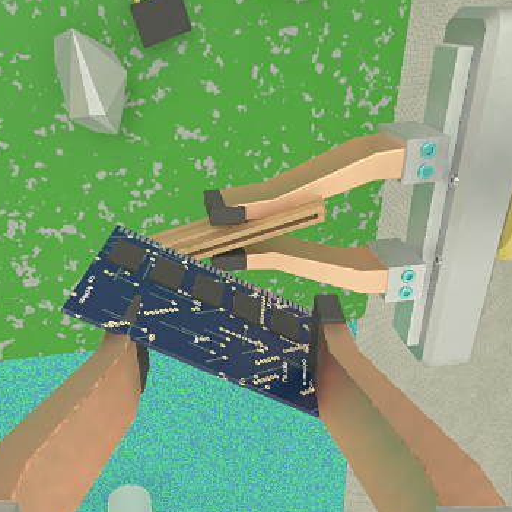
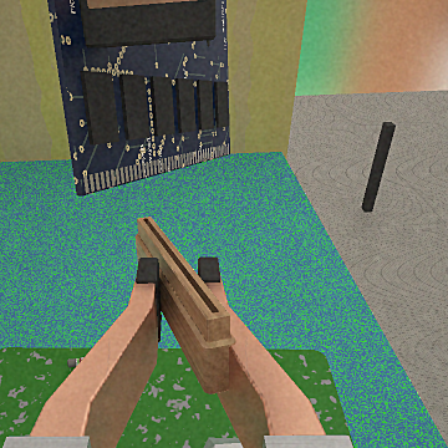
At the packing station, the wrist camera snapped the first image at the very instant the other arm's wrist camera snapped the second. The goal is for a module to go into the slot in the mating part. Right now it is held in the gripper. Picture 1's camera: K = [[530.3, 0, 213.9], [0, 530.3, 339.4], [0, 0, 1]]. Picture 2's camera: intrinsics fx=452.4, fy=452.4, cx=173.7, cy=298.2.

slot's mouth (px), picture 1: (210, 248)
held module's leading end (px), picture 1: (233, 277)
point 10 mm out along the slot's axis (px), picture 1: (209, 259)
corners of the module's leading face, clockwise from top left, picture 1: (123, 226), (338, 322), (336, 325), (122, 230)
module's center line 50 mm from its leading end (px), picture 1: (215, 366)
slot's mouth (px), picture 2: (171, 254)
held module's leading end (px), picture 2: (173, 169)
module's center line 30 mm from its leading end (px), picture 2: (165, 54)
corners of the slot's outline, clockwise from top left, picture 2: (143, 220), (148, 219), (216, 308), (210, 309)
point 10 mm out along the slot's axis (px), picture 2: (169, 225)
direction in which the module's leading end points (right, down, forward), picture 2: [0.07, 0.93, 0.37]
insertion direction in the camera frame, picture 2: [0.06, 0.89, 0.46]
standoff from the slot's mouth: 30.1 mm
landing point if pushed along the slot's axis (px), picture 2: (179, 264)
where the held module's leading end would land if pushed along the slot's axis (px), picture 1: (233, 241)
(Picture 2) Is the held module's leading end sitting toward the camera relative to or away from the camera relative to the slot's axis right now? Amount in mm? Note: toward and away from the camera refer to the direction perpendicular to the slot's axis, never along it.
toward, 9.4 mm
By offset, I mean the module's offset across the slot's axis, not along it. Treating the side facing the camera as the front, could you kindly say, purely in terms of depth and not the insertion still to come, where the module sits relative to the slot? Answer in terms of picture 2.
In front of it
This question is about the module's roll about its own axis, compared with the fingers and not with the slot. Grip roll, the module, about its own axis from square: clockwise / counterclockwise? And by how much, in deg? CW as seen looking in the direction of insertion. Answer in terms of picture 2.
clockwise, 24°
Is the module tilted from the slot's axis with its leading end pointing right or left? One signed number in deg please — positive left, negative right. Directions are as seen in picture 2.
-1
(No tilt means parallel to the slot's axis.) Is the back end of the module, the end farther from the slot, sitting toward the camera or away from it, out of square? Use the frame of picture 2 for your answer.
Away from it
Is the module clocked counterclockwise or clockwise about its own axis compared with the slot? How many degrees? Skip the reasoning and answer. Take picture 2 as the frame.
clockwise, 43°
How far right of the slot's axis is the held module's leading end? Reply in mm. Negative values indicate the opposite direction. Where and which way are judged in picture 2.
2.4
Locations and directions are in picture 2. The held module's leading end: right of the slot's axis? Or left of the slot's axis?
right
